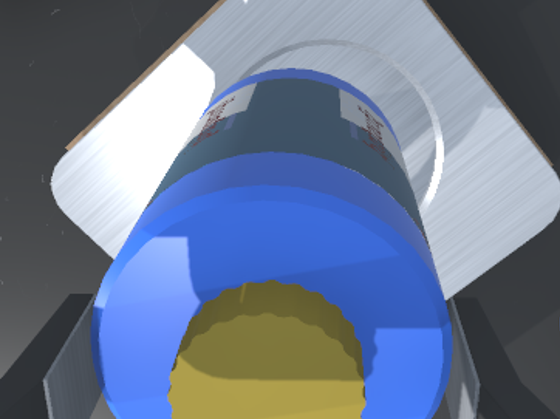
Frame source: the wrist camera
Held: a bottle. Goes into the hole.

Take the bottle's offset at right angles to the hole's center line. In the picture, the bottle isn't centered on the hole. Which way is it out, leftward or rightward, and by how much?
Leftward, 10 mm

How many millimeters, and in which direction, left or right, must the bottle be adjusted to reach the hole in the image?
10 mm, right
